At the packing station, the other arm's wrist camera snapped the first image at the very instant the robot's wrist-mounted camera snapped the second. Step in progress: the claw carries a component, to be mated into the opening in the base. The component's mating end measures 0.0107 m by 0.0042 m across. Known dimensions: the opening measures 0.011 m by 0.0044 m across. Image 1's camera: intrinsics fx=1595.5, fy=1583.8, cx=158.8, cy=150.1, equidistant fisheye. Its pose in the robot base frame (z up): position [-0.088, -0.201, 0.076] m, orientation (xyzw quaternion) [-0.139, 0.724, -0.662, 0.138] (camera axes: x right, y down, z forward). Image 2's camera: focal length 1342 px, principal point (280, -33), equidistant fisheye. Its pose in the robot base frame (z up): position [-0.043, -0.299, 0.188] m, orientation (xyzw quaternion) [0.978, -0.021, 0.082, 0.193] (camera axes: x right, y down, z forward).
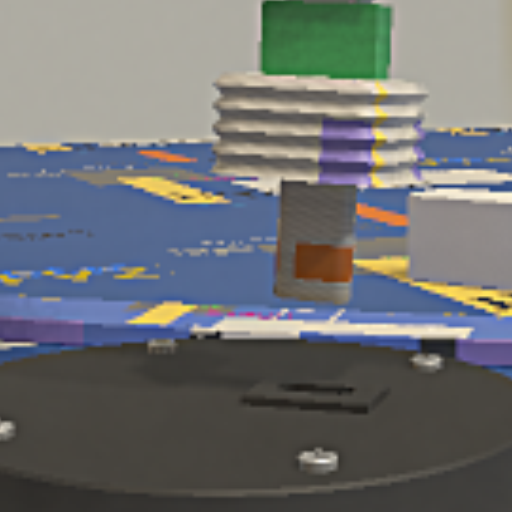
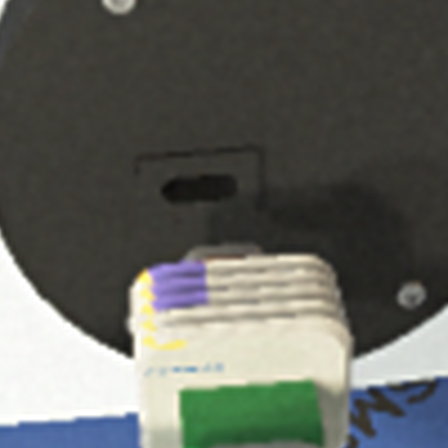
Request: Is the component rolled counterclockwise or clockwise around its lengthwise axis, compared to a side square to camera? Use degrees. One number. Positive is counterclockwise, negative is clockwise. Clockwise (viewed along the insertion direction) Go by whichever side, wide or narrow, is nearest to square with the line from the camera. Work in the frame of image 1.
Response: -16.6

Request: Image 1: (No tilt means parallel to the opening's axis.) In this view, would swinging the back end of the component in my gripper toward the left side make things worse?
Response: No

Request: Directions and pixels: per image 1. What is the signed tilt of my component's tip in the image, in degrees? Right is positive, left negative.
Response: -3.5°

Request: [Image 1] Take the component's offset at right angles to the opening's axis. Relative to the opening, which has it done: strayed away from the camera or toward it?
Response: away

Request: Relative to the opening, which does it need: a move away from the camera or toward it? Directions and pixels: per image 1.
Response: toward
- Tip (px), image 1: (311, 299)
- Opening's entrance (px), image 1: (315, 388)
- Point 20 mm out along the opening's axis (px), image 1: (315, 241)
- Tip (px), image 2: (224, 256)
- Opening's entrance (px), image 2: (200, 189)
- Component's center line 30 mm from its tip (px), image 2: (246, 407)
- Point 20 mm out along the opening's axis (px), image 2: (218, 269)
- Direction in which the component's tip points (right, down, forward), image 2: [-0.12, -0.42, 0.90]
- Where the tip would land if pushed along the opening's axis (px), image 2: (214, 212)
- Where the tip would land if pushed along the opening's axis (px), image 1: (311, 381)
